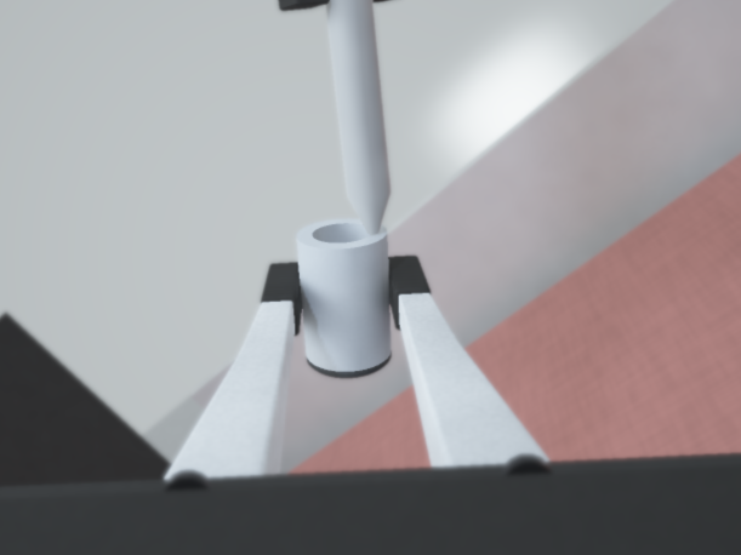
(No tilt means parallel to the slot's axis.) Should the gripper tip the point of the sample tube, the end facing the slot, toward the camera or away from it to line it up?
Away from it
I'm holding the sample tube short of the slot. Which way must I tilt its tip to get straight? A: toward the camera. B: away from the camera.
B
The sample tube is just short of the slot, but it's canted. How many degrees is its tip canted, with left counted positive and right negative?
-3.4°
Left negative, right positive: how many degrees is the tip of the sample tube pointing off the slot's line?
3.4°
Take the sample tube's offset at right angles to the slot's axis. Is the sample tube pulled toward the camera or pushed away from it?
pulled
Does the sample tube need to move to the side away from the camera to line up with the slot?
Yes
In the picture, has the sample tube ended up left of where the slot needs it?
No
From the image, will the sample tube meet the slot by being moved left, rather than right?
Yes
